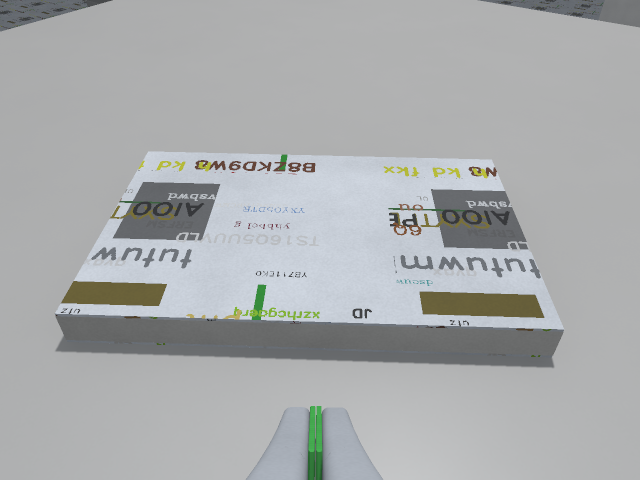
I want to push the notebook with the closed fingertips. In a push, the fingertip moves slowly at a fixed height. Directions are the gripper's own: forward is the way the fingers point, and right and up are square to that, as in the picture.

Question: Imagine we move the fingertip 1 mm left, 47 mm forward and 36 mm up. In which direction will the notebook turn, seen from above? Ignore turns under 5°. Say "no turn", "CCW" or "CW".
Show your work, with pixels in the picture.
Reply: The push goes from [315, 422] to [314, 262].
In the picture, it goes mostly up.
The center of mass is at [313, 235].
The push's line passes through the center of mass.
Pushing up, through the center of mass, slides it with almost no turn.
Answer: no turn
